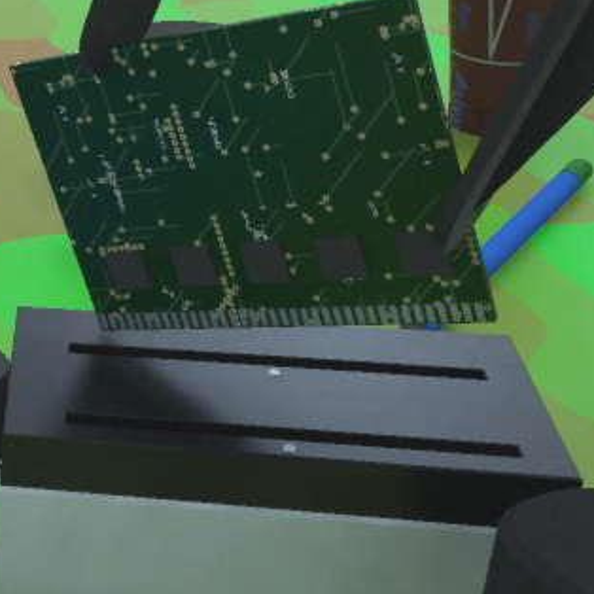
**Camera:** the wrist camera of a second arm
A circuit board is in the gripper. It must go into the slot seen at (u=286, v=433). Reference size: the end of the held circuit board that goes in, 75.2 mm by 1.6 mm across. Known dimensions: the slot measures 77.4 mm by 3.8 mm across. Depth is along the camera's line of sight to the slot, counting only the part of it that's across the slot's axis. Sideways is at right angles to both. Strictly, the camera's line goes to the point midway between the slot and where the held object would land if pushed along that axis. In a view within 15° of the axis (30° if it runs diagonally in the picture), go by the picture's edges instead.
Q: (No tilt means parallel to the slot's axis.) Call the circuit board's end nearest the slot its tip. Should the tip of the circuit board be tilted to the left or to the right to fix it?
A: The tip should be tilted to the left.
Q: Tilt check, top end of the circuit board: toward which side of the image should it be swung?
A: Right
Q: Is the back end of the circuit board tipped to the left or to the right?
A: left
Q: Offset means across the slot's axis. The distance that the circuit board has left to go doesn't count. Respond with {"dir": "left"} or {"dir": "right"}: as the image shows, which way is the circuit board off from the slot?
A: {"dir": "left"}
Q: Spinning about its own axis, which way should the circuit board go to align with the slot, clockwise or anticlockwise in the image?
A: It should go anticlockwise.
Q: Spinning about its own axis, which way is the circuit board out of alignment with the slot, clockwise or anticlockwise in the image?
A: It's out clockwise.
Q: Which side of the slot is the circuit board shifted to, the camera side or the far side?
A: The far side, 16 mm.
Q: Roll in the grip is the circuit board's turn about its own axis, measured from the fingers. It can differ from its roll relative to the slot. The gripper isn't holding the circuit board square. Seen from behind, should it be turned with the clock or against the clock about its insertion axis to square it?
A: It should be turned with the clock.
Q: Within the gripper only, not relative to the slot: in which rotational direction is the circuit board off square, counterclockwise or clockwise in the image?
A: Counterclockwise
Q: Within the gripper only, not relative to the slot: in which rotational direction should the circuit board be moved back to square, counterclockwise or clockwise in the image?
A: Clockwise
